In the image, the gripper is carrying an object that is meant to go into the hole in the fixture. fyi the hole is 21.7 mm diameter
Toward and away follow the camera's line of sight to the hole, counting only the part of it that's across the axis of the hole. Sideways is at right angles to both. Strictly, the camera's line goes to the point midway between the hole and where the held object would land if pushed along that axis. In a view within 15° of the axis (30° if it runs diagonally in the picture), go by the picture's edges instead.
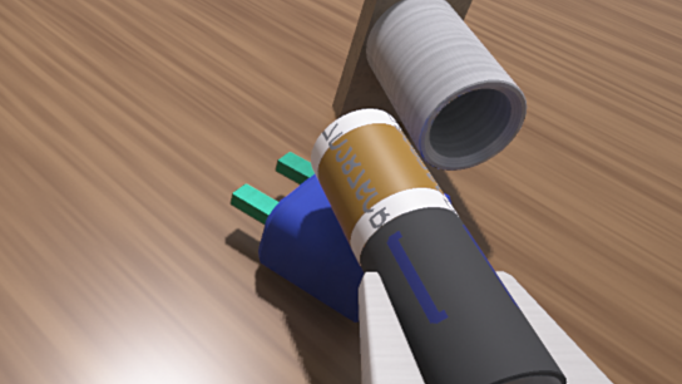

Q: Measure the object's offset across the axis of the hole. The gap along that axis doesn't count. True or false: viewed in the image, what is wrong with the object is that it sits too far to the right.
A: False
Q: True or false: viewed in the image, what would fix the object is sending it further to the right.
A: True
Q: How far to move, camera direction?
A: 33 mm away from the camera.
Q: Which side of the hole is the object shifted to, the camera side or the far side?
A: The camera side, 33 mm.
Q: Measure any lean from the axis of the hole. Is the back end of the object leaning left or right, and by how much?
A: Right, 2.7°
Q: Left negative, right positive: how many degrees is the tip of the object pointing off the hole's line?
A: -2.7°
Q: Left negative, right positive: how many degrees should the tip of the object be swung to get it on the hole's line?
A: 2.7°
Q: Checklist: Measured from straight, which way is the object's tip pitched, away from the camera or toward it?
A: The tip is pitched 5.1° toward the camera.
